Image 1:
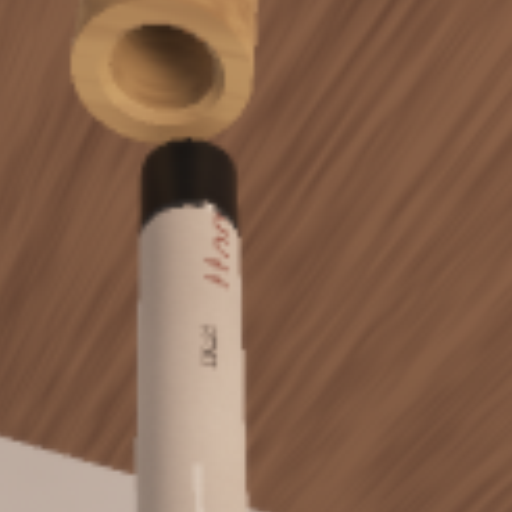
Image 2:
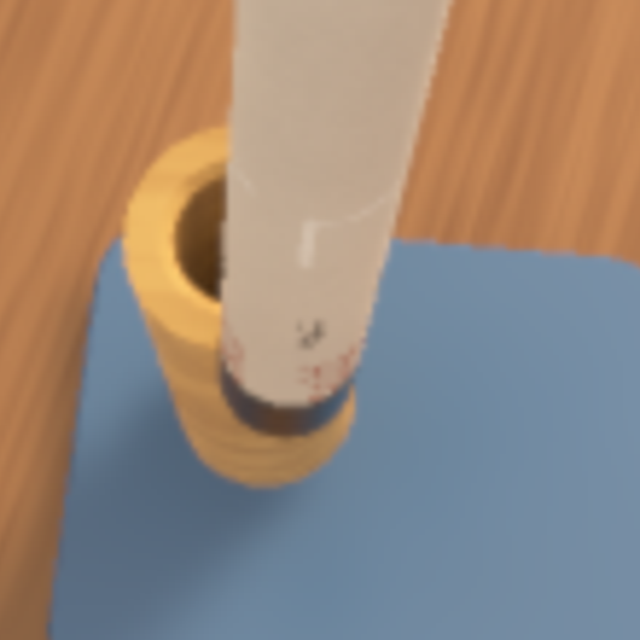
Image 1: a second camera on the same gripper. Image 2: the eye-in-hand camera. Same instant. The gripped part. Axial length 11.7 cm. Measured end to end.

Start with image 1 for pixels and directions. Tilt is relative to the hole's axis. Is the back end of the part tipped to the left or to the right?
right
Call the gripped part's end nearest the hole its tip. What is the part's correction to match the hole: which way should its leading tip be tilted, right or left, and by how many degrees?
Right, 4 degrees
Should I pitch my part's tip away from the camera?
No.
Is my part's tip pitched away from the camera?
Yes.
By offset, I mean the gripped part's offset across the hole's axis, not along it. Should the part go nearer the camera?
Yes
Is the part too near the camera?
No
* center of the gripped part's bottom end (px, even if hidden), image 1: (188, 171)
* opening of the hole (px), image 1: (161, 75)
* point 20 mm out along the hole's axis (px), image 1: (147, 214)
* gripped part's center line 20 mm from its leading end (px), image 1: (189, 300)
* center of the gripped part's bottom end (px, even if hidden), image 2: (285, 373)
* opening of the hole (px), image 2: (240, 235)
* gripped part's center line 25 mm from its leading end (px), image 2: (299, 283)
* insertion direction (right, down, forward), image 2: [-0.05, 0.38, 0.92]
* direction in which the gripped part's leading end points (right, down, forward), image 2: [-0.11, 0.43, 0.90]
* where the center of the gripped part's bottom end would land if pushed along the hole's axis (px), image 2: (286, 377)
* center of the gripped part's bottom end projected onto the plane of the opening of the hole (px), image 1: (189, 163)
